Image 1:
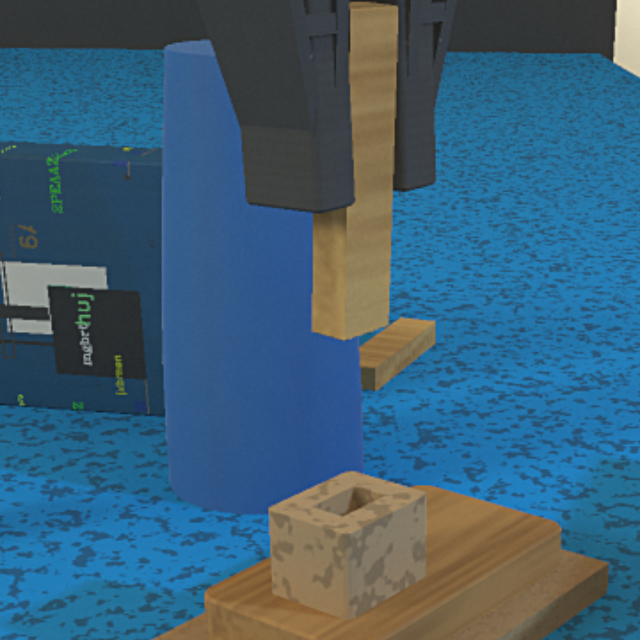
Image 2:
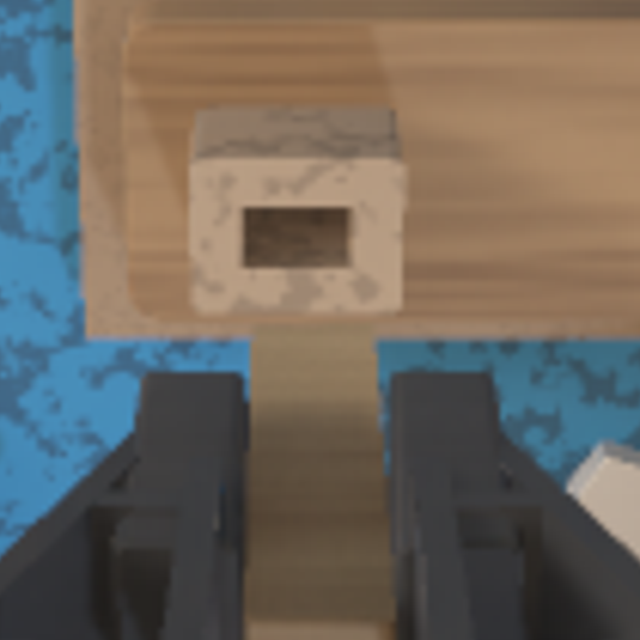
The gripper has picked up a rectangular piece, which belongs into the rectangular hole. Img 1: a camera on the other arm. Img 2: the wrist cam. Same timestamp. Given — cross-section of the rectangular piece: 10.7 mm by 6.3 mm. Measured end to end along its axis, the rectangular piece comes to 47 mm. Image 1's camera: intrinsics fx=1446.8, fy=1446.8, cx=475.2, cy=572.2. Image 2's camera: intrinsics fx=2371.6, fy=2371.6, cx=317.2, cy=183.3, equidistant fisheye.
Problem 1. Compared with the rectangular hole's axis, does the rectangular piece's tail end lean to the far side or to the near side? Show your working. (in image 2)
If it were straight, the rectangular piece would be seen about 25° from end-on
It's seen about 28° from end-on
Its tail end leans 28 - 25 = 3° to the far side, so its tip points to the near side
Answer: Far side
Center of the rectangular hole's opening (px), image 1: [348, 500]
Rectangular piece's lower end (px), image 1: [350, 329]
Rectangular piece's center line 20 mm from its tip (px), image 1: [353, 198]
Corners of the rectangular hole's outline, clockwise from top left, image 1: [310, 506], [354, 486], [385, 495], [342, 516]
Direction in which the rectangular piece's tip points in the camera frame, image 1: [-0.06, 0.89, 0.45]
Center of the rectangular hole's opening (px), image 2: [296, 237]
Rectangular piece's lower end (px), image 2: [313, 355]
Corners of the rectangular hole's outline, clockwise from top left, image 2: [240, 206], [352, 205], [351, 267], [241, 267]
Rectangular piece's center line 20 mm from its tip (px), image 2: [315, 470]
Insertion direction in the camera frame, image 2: [-0.01, -0.36, 0.93]
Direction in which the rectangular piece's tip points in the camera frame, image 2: [-0.01, -0.40, 0.92]
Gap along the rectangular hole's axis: 28.0 mm
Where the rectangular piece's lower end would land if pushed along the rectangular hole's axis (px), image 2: [311, 235]
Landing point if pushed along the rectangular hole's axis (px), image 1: [353, 497]
